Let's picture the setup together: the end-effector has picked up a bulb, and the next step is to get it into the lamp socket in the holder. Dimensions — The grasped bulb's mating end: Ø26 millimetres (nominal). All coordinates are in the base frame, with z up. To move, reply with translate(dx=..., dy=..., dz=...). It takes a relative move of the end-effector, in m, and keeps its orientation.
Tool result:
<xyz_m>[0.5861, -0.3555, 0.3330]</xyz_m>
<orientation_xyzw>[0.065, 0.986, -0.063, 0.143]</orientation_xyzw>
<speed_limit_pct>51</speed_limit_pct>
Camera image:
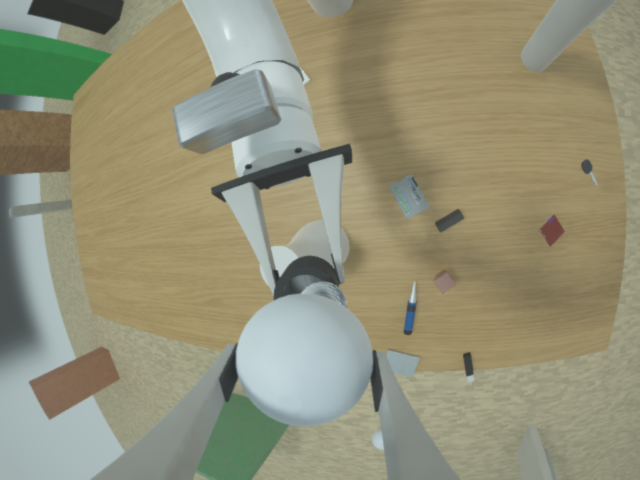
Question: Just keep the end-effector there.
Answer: translate(dx=0.0000, dy=0.0000, dz=0.0000)
